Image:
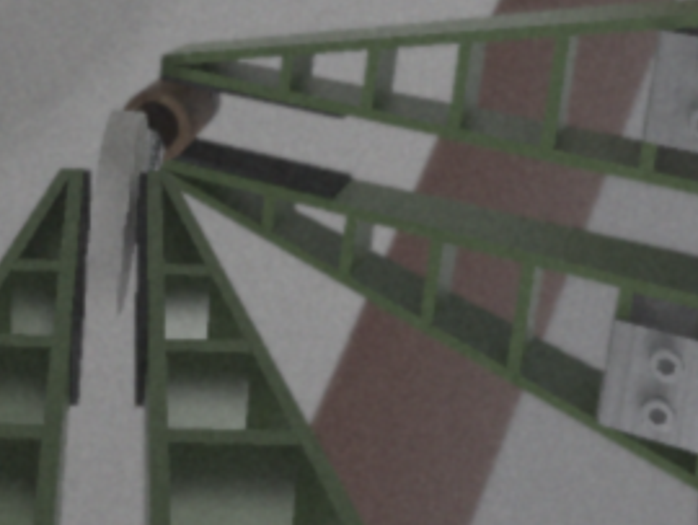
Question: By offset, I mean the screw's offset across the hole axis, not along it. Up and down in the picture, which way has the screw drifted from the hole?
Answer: Down

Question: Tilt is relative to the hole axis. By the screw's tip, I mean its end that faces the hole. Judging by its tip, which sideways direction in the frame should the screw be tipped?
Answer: Right

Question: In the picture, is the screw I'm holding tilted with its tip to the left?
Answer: Yes

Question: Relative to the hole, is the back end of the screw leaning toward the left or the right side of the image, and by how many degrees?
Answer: Toward the right side, 11.3 degrees
